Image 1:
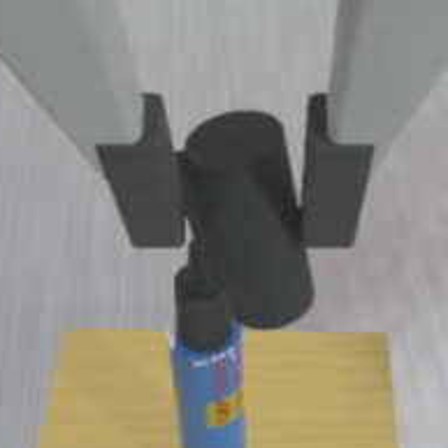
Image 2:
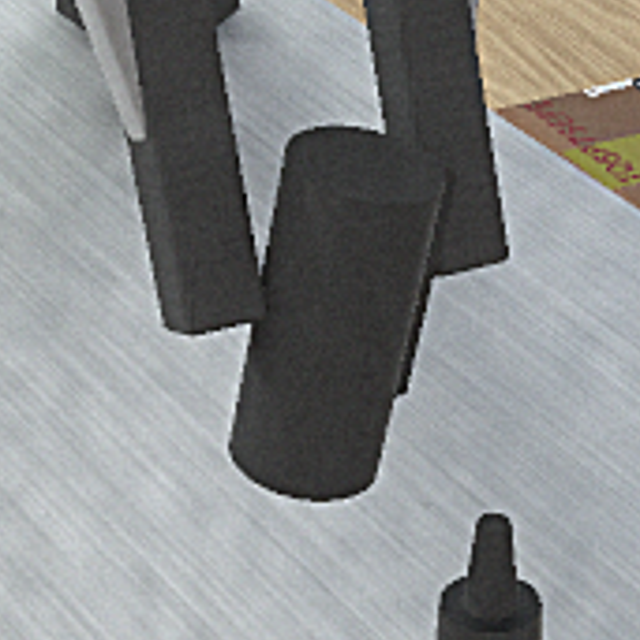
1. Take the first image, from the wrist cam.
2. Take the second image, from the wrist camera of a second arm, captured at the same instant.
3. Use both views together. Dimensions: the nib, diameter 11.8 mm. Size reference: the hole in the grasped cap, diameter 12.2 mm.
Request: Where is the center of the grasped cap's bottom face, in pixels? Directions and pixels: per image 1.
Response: (271, 298)

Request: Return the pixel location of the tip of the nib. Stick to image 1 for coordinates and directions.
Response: (197, 244)

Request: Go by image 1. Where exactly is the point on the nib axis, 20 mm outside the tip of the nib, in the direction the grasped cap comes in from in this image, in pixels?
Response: (191, 163)

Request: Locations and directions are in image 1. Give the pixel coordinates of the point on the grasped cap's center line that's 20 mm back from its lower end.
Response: (250, 210)

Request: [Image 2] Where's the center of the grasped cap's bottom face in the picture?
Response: (303, 460)

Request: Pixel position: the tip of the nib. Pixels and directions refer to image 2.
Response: (494, 522)

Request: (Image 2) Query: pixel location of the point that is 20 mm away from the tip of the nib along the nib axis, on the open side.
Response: (501, 351)

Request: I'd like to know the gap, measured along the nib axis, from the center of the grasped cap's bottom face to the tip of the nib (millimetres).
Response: 2.4

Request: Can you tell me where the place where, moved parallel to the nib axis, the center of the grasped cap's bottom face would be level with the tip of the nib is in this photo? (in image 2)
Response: (303, 479)

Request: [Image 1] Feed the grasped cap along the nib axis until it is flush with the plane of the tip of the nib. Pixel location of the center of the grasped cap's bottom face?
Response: (271, 307)

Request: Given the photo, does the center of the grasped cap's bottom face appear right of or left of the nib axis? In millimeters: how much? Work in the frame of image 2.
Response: 19.4 mm left

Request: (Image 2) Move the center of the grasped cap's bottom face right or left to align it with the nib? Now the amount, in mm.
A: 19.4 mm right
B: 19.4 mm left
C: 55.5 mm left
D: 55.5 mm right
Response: A

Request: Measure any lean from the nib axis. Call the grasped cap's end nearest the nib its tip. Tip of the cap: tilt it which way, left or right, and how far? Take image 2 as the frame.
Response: 10° to the right

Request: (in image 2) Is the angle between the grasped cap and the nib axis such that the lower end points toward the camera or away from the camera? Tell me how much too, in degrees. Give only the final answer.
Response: 1 degree toward

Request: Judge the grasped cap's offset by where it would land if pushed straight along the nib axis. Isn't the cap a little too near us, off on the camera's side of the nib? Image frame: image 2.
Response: No

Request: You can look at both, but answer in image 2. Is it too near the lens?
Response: No

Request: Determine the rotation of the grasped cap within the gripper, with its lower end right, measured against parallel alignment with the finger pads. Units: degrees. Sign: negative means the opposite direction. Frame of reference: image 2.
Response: -9

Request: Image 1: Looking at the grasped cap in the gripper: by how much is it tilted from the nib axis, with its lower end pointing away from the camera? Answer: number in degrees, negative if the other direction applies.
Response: -5

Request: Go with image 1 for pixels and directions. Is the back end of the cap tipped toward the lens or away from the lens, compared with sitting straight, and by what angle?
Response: Away from the lens, 5°
